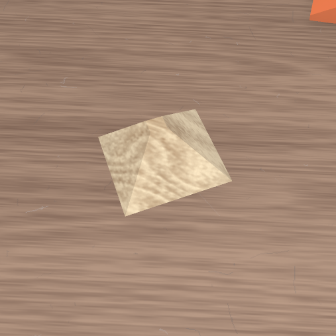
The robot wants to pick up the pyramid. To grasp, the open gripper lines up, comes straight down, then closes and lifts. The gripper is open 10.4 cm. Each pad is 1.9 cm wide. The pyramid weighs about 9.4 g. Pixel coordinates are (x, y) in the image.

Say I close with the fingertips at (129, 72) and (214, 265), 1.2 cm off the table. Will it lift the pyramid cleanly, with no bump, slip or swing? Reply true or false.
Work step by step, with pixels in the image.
Way in: clear.
The fingers overlap it by 0.8 cm from their tips.
They meet a corner or a slope.
That's too steep for friction to hold.
Answer: false
